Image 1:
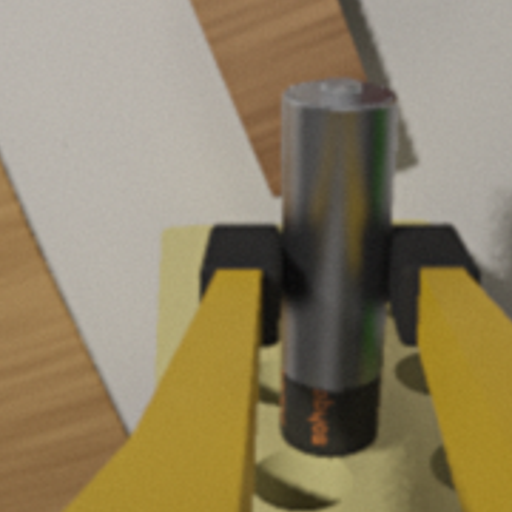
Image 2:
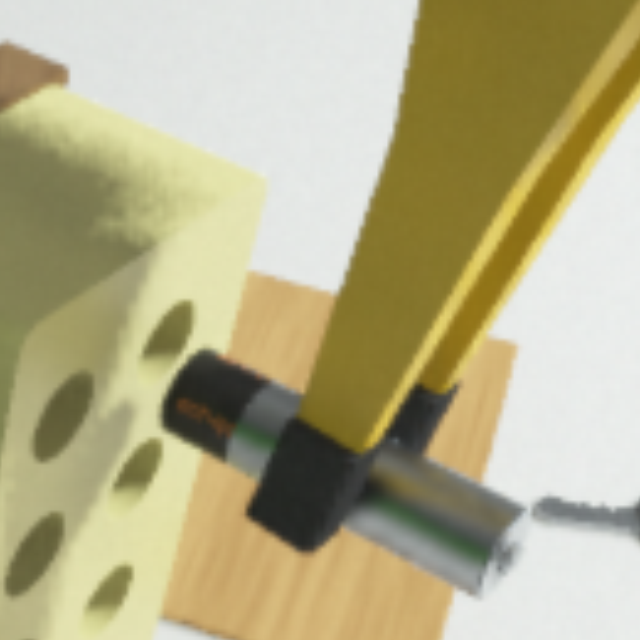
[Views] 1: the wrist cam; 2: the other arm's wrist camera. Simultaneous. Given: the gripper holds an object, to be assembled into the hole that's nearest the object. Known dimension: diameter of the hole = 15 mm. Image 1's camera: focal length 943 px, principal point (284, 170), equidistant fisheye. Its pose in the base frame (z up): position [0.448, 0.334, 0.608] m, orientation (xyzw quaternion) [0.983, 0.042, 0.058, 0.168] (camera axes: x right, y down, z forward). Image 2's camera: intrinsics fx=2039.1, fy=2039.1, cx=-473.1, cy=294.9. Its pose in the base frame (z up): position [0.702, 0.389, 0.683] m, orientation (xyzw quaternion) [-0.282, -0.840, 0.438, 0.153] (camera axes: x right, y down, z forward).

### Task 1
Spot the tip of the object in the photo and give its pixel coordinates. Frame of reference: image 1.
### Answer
(328, 431)
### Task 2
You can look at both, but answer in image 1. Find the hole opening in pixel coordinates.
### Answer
(301, 479)
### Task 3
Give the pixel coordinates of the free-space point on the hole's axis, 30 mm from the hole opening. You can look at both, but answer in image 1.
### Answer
(305, 297)
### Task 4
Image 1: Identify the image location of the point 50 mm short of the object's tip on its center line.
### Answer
(340, 92)
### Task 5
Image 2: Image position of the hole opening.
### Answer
(166, 343)
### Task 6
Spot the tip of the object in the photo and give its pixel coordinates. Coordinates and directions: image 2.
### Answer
(184, 388)
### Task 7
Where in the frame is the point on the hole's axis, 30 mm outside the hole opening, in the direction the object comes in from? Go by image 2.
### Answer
(347, 435)
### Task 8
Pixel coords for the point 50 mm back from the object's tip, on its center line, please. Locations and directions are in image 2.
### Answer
(506, 555)
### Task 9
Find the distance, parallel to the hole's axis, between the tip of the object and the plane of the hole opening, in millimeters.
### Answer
6.5 mm
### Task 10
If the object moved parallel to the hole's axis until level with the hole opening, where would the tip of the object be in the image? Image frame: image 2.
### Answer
(147, 369)
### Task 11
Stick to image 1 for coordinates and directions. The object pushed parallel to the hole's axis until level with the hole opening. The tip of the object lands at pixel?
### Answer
(327, 466)
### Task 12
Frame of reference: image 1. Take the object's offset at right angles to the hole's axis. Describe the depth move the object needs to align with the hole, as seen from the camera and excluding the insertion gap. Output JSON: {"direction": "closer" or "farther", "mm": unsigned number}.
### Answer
{"direction": "closer", "mm": 3.4}
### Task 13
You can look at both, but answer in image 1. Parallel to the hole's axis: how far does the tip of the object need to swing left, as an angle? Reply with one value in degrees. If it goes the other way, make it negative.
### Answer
0
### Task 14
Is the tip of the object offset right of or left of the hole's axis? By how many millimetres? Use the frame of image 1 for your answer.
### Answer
right, 3.8 mm
